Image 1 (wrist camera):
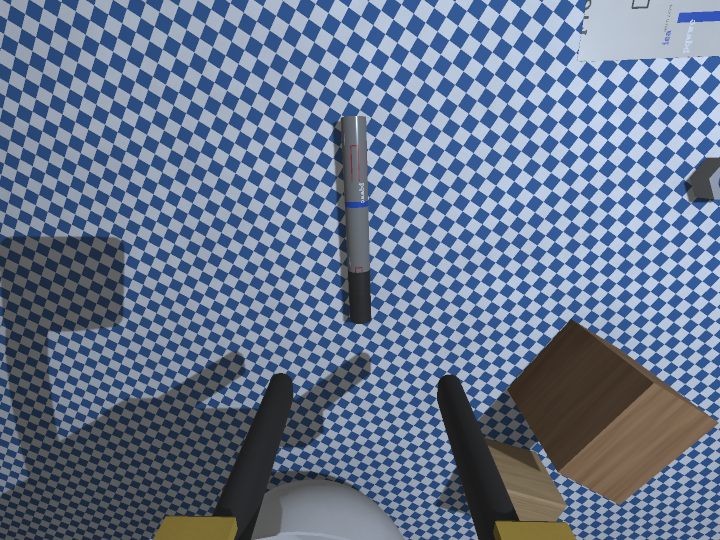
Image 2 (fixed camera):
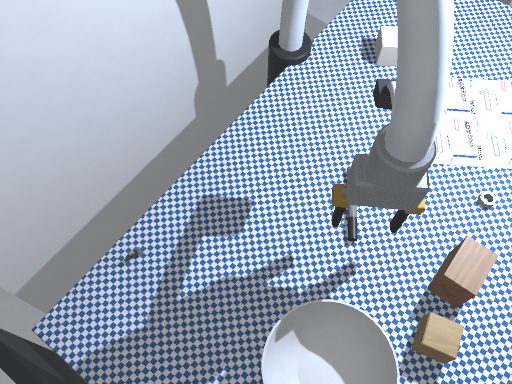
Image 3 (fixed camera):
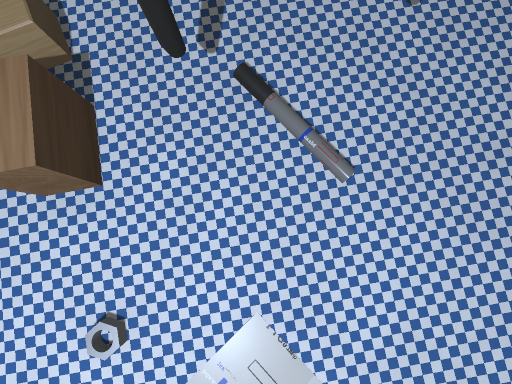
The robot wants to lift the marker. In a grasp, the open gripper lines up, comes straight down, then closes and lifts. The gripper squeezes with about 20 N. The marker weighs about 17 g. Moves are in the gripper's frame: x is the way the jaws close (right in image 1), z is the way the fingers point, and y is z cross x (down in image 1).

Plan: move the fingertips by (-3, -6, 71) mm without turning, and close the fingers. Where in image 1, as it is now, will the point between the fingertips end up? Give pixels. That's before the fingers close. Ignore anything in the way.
(361, 319)

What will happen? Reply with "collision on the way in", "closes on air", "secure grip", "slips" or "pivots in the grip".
slips

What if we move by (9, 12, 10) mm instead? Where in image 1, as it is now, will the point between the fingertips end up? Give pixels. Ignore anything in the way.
(380, 395)

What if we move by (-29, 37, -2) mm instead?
(314, 444)

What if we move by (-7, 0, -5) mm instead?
(352, 395)

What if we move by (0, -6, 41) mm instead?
(365, 340)
